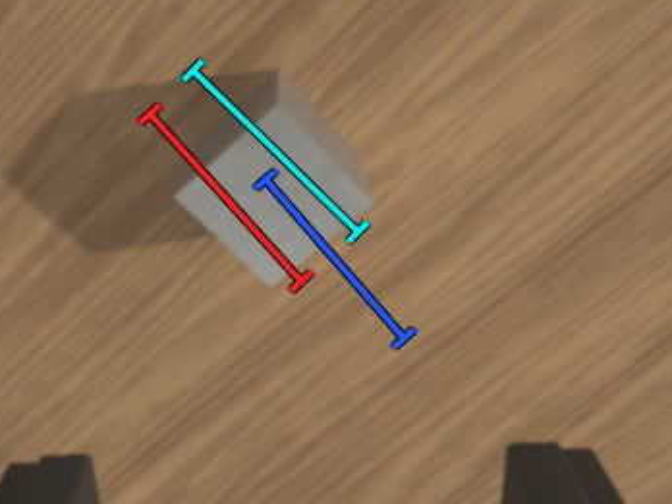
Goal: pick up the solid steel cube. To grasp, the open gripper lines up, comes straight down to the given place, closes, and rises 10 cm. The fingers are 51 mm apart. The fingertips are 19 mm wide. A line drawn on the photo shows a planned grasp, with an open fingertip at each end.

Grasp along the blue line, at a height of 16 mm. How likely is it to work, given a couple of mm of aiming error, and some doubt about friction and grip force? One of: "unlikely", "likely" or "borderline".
unlikely
